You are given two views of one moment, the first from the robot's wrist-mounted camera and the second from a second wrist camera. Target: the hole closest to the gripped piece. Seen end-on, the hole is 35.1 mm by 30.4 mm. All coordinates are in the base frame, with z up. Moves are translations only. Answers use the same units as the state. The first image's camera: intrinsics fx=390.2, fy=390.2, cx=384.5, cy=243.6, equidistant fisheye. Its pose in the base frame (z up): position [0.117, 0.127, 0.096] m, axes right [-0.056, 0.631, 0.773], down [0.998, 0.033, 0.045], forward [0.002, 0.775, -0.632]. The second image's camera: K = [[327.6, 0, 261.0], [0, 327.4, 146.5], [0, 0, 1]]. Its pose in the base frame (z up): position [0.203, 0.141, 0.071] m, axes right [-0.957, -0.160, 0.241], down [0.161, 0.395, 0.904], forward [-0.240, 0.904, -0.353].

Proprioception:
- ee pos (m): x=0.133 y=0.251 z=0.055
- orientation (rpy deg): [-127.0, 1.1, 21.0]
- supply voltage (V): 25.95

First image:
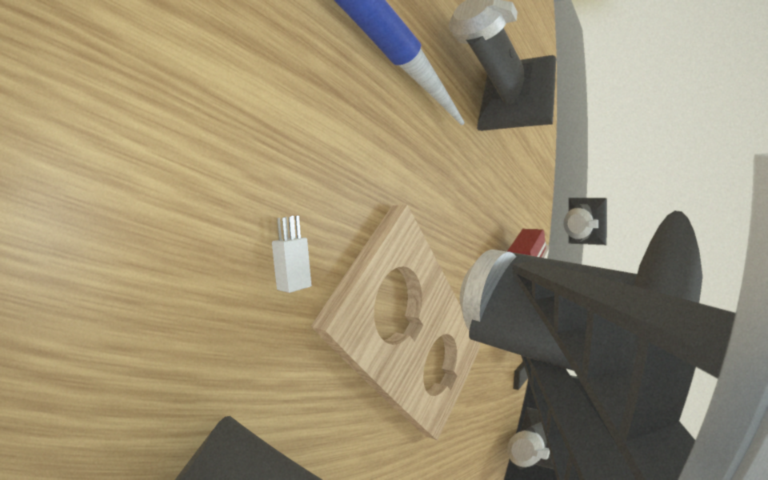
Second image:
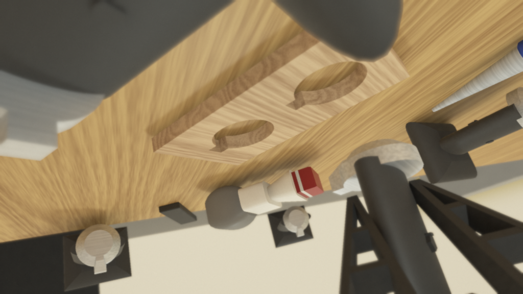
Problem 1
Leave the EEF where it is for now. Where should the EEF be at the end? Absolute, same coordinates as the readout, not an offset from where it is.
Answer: x=0.133 y=0.251 z=0.055
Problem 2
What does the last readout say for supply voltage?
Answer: 25.95 V
